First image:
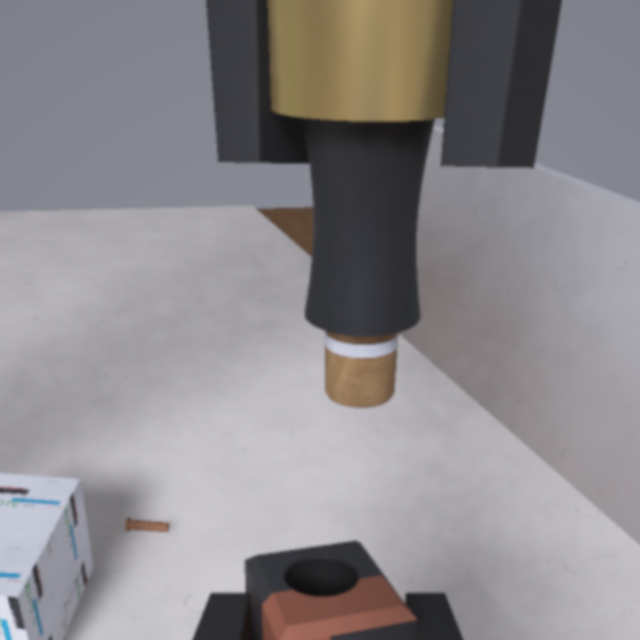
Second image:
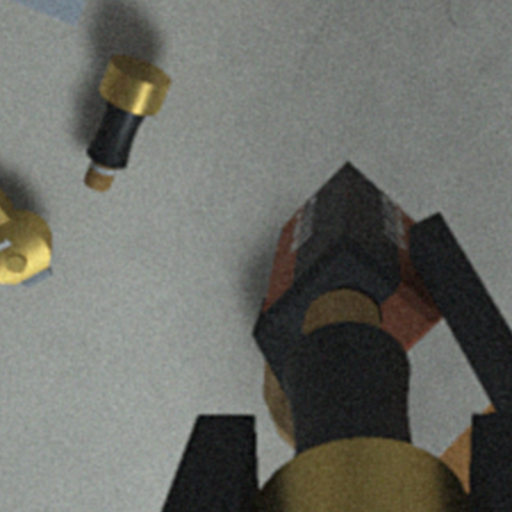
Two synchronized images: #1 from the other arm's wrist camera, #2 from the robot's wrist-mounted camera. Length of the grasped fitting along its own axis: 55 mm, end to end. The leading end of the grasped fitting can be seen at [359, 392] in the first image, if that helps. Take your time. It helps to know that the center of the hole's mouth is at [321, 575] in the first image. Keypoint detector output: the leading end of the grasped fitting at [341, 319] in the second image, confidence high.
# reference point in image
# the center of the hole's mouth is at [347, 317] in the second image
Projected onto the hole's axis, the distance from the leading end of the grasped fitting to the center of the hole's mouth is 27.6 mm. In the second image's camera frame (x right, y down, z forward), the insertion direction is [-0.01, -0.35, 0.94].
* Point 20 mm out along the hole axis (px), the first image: [323, 462]
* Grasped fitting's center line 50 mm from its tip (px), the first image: [371, 27]
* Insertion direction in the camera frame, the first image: [-0.02, 0.92, 0.40]
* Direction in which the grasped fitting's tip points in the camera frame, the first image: [0.00, 0.84, 0.54]
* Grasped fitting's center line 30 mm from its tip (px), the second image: [354, 457]
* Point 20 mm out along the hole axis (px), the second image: [345, 371]
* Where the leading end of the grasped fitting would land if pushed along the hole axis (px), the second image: [344, 250]
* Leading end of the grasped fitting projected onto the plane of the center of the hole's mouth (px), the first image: [354, 541]
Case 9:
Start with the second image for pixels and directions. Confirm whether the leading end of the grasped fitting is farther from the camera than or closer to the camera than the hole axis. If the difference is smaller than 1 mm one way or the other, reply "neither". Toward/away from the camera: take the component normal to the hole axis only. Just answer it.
Closer
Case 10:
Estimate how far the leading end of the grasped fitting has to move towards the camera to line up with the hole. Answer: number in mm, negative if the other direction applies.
-12.8
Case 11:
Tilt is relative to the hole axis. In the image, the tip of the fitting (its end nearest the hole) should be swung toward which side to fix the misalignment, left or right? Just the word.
right
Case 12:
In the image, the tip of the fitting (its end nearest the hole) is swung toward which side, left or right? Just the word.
left
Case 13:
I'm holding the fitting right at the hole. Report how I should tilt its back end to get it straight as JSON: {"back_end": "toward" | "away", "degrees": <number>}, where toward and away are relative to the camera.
{"back_end": "toward", "degrees": 8}
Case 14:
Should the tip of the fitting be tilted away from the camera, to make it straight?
Yes
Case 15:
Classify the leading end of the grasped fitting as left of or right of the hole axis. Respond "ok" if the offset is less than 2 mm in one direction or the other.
ok
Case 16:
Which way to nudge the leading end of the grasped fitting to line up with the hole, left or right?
Right
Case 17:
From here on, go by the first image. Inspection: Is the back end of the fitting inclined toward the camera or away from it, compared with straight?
The back end is inclined 9° toward the camera.
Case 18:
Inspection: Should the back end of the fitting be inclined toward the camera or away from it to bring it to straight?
The back end should be inclined 9° away from the camera.
